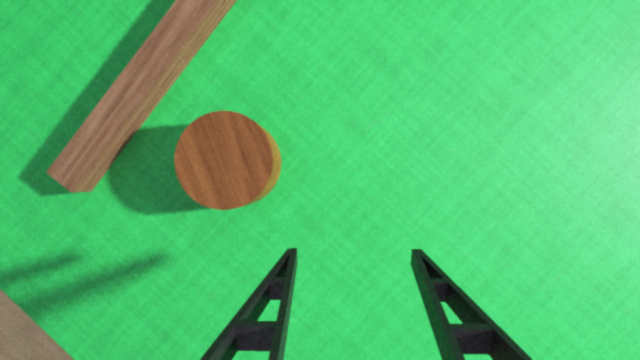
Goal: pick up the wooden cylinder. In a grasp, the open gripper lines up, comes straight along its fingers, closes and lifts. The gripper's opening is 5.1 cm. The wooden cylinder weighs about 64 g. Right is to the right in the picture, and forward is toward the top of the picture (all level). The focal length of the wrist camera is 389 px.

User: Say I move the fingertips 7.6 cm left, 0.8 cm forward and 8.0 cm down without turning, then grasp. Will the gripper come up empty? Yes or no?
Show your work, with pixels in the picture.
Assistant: Open fingertips: [193, 219] and [270, 219]
Their height above the table: 1.4 cm
Way in: clear.
Between the pads: nothing. They close 0.5 cm to the side of it.
Answer: Yes

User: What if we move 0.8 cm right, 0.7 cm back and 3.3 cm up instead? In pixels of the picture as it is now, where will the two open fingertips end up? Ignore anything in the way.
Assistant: [310, 292] and [450, 294]

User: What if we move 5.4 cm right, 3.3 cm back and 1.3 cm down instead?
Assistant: [412, 320] and [520, 321]

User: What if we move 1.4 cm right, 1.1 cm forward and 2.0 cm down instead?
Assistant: [328, 225] and [430, 225]

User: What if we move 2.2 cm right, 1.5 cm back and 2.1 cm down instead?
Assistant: [344, 277] and [446, 278]

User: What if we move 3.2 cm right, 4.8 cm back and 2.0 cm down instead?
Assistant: [365, 345] and [468, 346]

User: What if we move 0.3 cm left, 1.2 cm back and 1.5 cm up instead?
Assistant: [287, 292] and [411, 293]

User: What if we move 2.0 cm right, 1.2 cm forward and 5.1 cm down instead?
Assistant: [339, 217] and [428, 218]
